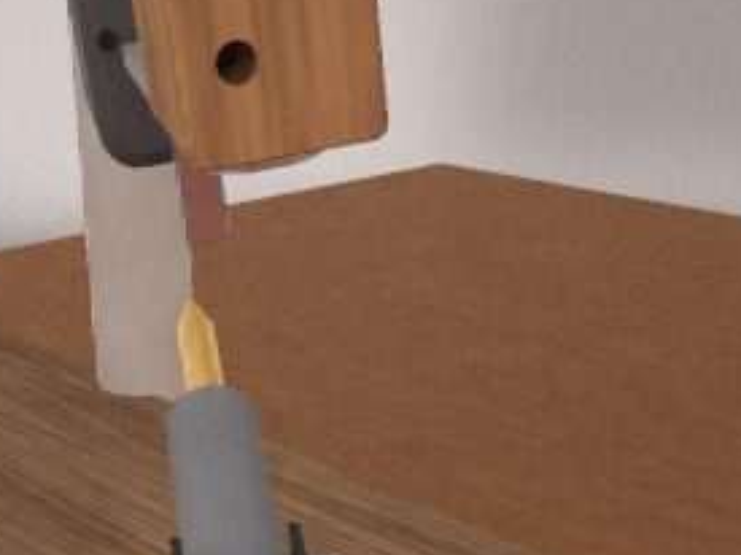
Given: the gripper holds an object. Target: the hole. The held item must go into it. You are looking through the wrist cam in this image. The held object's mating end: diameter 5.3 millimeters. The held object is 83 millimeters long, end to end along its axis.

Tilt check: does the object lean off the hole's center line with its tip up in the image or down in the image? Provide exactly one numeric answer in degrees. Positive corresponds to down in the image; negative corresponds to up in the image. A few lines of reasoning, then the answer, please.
Tip at (190, 301)
50 mm back along its center line: (225, 511)
If it were straight, that would be at (242, 401)
The difference has a component of 114.9 px down in the image
At about 7.83 px/mm, that's 114.9 / 7.83 = 14.7 mm
Its back end leans asin(14.7 / 50) = 17° that way, so its tip points up in the image
Answer: -17
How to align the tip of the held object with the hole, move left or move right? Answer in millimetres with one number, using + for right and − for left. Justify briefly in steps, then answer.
Tip at (190, 301), hole at (236, 63)
Gap along the axis ≈ 3.6 mm
Pushed straight in, it lands at (187, 296)
Its miss has a component of 48.3 px left
Scale that way ≈ 6.78 px/mm
Offset = 48.3 / 6.78 = 7.1 mm
Answer: 7.1
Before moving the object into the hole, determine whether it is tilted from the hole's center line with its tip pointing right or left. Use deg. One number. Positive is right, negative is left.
2
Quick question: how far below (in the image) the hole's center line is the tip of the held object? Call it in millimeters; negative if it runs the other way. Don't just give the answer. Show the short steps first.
Tip at (190, 301), hole at (236, 63)
Gap along the axis ≈ 3.6 mm
Pushed straight in, it lands at (187, 296)
Its miss has a component of 231.7 px down in the image
Scale that way ≈ 7.14 px/mm
Offset = 231.7 / 7.14 = 32.5 mm
Answer: 32.5
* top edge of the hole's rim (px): (237, 40)
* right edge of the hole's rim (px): (257, 62)
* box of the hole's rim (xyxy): [215, 40, 257, 86]
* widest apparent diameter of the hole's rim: 46 px
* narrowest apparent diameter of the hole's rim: 42 px
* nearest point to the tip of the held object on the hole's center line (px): (240, 65)
